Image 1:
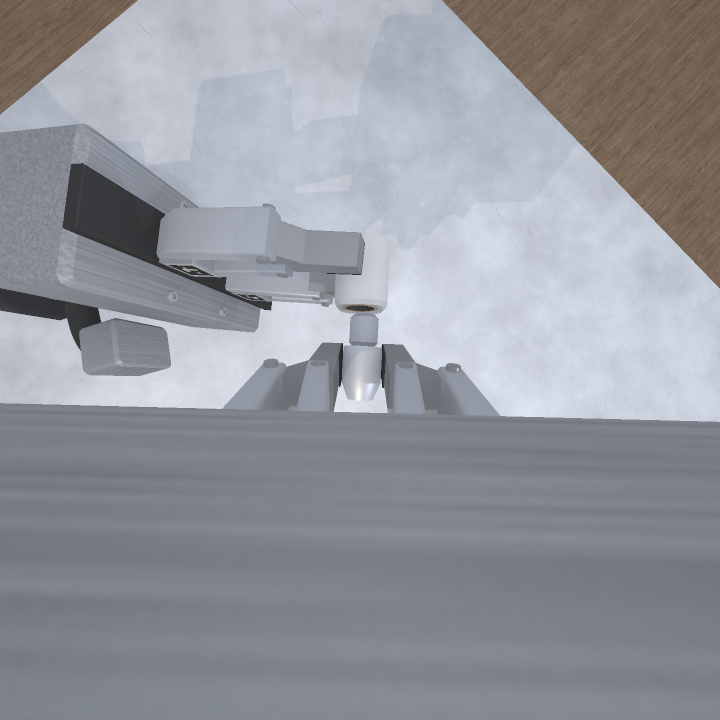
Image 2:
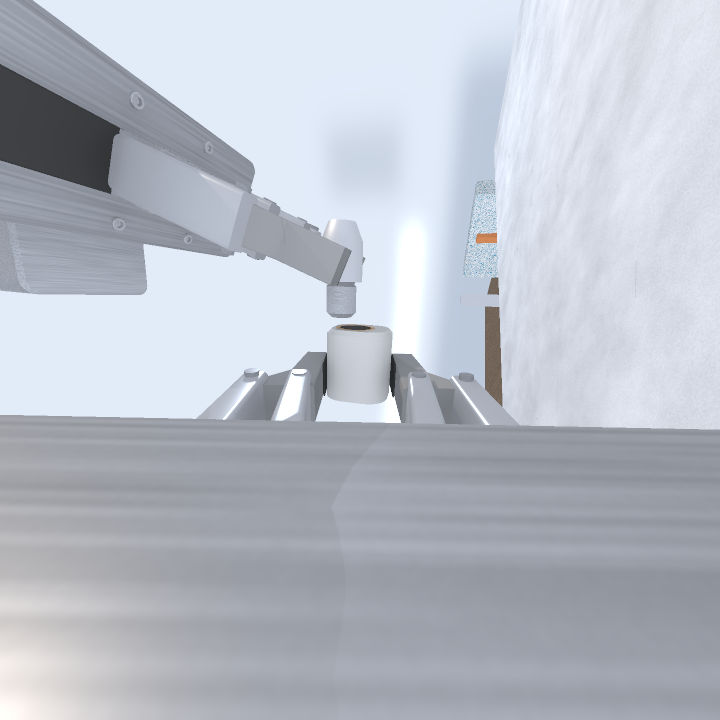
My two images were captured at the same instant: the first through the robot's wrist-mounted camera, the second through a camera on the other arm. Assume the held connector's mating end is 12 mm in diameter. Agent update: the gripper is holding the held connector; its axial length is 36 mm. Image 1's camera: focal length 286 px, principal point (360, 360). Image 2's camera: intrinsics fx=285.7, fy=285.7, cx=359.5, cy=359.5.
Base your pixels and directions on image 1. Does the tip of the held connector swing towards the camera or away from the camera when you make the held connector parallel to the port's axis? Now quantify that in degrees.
0 degrees
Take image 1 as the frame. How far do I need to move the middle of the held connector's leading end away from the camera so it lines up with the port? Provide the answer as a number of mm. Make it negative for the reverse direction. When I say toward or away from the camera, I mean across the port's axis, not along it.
+6.8
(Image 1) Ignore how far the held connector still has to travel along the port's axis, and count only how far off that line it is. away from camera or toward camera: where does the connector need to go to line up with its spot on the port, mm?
away from camera, 6.8 mm
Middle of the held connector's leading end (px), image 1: (364, 314)
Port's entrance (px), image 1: (360, 308)
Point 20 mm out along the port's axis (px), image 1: (358, 353)
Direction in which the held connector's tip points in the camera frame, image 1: [0.06, -1.00, 0.03]
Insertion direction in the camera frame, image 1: [0.04, -1.00, 0.03]
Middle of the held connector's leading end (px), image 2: (341, 316)
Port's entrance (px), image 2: (355, 327)
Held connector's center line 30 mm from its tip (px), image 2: (342, 238)
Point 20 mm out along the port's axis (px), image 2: (357, 276)
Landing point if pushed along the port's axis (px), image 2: (341, 325)
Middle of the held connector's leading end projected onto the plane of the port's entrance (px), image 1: (365, 305)
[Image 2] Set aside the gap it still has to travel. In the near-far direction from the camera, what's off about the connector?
It's too far from the camera.
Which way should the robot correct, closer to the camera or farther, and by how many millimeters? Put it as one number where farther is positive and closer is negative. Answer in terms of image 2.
-3.7 mm
